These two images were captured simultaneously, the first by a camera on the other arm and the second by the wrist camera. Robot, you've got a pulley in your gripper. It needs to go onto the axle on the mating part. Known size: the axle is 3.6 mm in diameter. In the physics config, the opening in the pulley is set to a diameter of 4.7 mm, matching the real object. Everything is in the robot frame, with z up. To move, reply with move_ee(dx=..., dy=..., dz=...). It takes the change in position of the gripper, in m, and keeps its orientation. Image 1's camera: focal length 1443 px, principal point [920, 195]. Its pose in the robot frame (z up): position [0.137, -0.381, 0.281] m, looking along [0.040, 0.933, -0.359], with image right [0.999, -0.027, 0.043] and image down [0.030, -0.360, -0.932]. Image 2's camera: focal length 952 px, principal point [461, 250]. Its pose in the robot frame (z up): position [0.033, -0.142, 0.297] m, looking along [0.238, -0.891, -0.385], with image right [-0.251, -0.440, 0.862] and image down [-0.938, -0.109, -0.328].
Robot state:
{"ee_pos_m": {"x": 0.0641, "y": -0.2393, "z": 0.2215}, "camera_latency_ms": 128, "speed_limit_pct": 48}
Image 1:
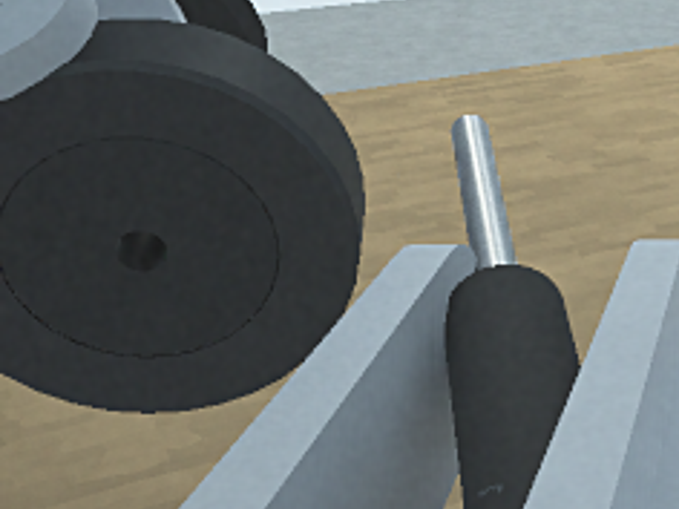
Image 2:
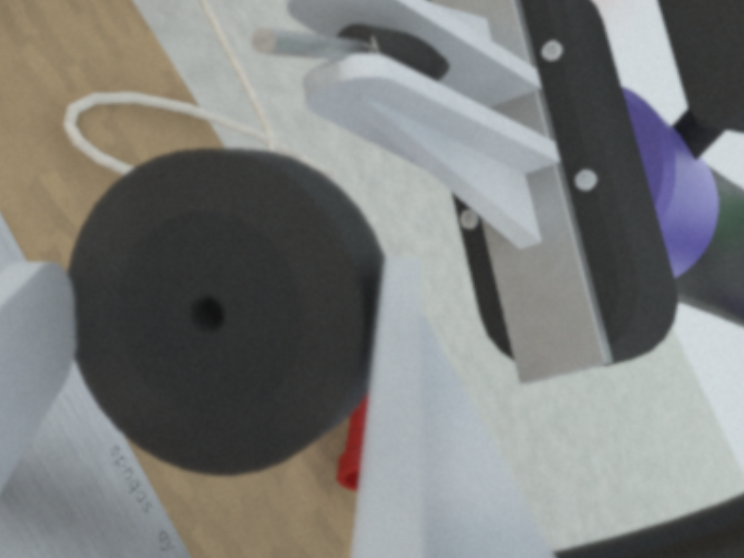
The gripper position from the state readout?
{"x": 0.0641, "y": -0.2393, "z": 0.2215}
